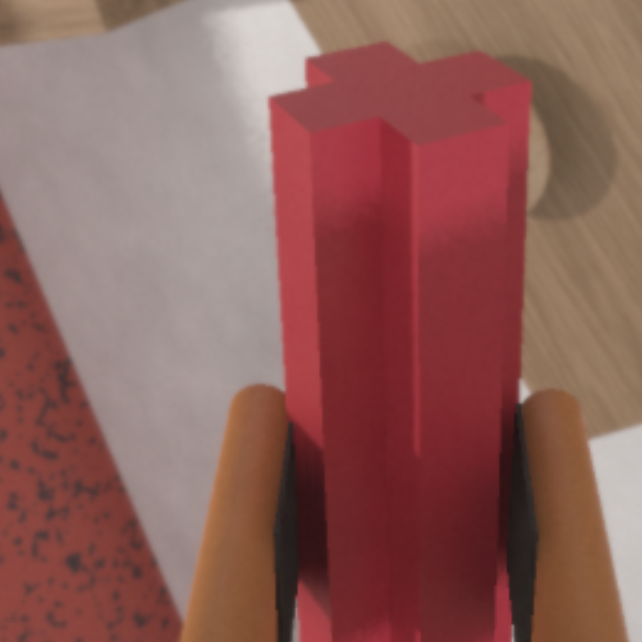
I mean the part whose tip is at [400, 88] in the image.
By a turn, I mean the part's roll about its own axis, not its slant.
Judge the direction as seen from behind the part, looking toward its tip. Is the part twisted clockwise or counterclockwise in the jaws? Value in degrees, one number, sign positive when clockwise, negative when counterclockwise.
29
